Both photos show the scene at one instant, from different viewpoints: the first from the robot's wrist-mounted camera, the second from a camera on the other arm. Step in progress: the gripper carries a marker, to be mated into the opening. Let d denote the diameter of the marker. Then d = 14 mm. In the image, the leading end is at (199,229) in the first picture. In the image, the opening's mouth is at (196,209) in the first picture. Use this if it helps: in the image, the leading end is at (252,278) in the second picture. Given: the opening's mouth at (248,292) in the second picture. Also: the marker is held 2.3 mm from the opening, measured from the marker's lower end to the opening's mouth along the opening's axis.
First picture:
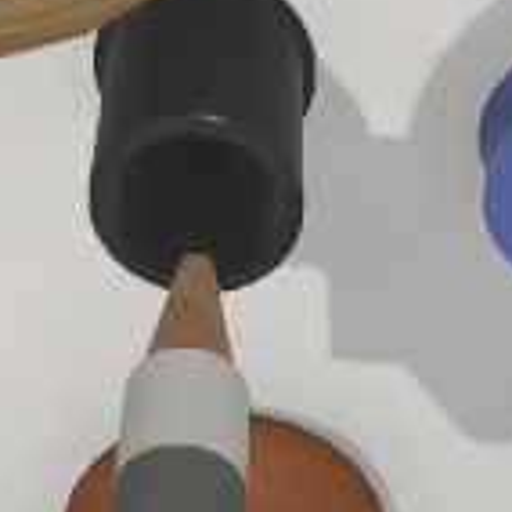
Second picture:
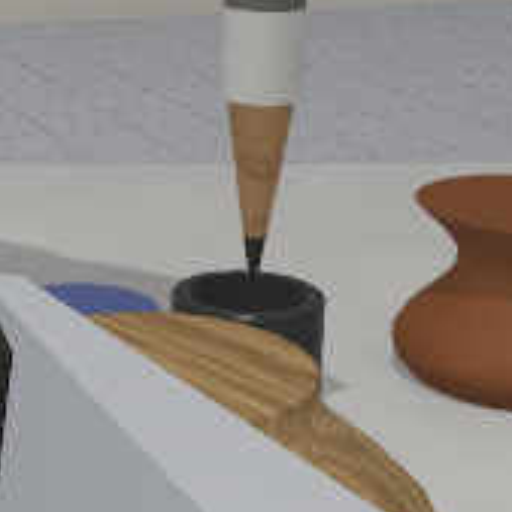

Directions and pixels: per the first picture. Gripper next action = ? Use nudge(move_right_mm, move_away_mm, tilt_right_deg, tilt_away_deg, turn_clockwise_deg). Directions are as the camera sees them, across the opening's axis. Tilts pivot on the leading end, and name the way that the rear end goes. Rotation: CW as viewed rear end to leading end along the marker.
nudge(-0.5, -1.4, 0, 0, 0)
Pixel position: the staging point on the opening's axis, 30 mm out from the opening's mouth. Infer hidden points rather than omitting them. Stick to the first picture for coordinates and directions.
(186,356)
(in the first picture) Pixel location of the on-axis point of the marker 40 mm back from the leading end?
(184,436)
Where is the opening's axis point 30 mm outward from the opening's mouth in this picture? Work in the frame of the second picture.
(254,129)
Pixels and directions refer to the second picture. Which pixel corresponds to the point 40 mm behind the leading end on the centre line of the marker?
(262,58)
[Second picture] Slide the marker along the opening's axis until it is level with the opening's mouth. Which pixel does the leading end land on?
(252,290)
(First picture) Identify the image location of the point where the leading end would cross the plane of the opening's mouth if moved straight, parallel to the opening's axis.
(199,219)
